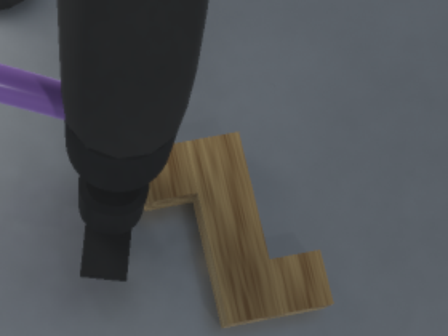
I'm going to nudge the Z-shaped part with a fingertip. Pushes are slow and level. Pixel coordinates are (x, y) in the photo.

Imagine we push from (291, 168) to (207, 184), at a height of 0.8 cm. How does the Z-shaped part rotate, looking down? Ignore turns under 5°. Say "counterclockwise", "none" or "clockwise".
counterclockwise
